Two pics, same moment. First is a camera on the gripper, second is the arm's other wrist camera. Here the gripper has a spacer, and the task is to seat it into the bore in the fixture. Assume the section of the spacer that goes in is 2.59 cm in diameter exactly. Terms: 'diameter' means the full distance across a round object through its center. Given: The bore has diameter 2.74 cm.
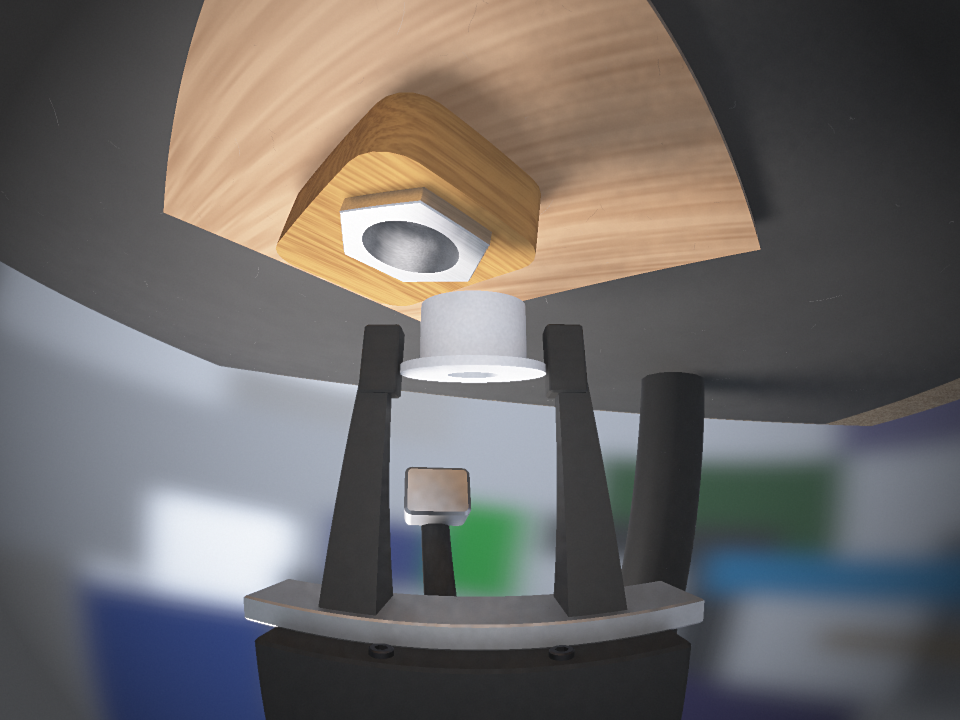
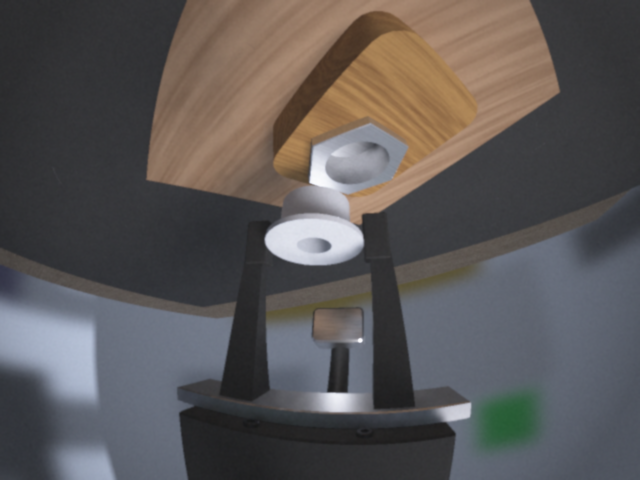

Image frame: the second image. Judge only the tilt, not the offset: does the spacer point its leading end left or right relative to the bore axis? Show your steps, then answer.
Leading end at x=315, y=207
10 mm back along its center line: x=314, y=229
If it were straight, that would be at x=319, y=230
The difference has a component of 3.8 px left
At about 2.69 px/mm, that's 3.8 / 2.69 = 1.4 mm
Its back end leans asin(1.4 / 10) = 8° that way, so its leading end points right
So: Right
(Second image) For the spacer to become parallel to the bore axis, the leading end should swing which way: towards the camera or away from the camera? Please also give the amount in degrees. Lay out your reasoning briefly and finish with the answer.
Leading end at x=315, y=207
10 mm back along its center line: x=314, y=229
If it were straight, that would be at x=319, y=230
The difference has a component of 1.4 px towards the camera
At about 1.21 px/mm, that's 1.4 / 1.21 = 1.2 mm
Its back end leans asin(1.2 / 10) = 7° that way, so its leading end points away from the camera
So: Towards, 7°
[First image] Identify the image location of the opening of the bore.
x=409, y=249
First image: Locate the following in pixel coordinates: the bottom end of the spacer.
x=473, y=307
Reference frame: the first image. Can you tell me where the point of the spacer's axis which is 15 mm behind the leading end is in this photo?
x=473, y=367
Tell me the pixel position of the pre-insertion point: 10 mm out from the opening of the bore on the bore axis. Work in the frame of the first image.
x=401, y=281
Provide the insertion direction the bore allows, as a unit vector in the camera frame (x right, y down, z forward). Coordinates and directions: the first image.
[0.14, -0.95, 0.26]
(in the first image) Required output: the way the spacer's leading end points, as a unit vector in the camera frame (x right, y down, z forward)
[0.00, -0.99, 0.15]
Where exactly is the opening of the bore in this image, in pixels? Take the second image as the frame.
x=357, y=164
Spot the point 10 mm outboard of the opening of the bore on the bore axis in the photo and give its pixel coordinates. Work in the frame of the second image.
x=363, y=184
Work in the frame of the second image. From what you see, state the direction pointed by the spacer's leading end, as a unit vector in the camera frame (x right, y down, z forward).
[0.03, -0.88, 0.48]
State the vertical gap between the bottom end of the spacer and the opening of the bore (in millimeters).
15.5 mm
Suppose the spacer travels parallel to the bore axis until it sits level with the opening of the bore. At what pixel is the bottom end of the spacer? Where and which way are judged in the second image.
x=311, y=176
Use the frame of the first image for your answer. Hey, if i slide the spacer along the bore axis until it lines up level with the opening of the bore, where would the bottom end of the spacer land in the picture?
x=481, y=254
